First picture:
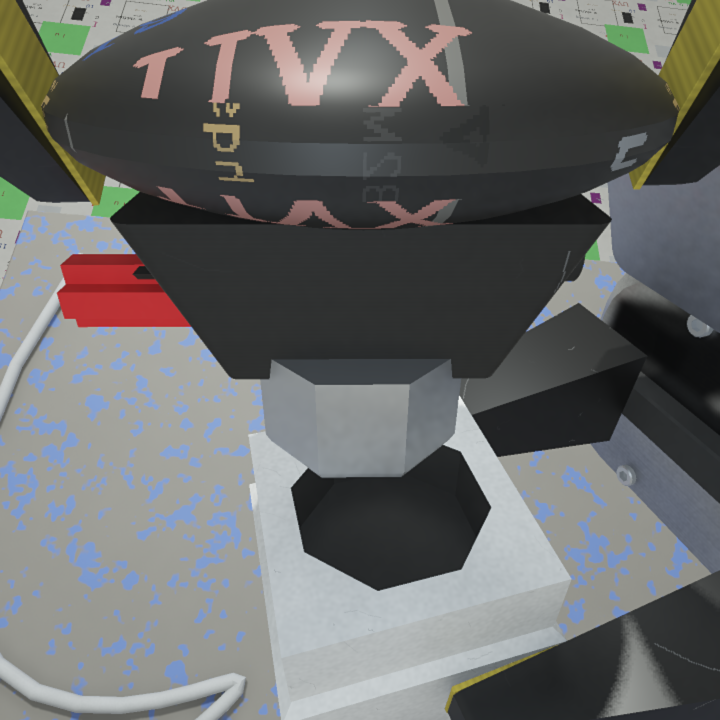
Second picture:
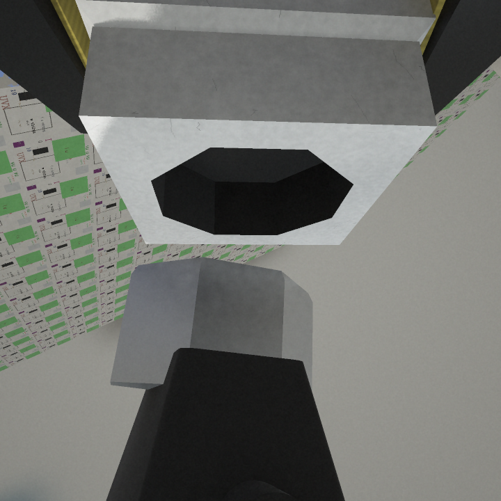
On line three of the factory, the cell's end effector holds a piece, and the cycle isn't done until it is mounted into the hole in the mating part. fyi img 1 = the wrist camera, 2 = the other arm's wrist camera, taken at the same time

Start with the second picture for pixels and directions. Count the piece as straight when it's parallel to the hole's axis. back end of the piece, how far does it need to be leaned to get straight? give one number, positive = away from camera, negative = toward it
+3°
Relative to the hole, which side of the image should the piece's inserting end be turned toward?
Left
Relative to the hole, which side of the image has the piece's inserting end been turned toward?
Right
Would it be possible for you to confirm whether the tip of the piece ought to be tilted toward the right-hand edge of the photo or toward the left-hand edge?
It ought to be tilted toward the left-hand edge.
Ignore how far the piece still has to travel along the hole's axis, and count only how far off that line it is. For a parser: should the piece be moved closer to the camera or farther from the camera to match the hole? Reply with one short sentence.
It should be moved closer to the camera.
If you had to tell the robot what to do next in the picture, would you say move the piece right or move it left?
I'd say move it right.
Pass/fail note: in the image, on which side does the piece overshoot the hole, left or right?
Left
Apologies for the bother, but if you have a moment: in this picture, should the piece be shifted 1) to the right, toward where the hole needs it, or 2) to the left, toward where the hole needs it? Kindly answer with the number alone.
1
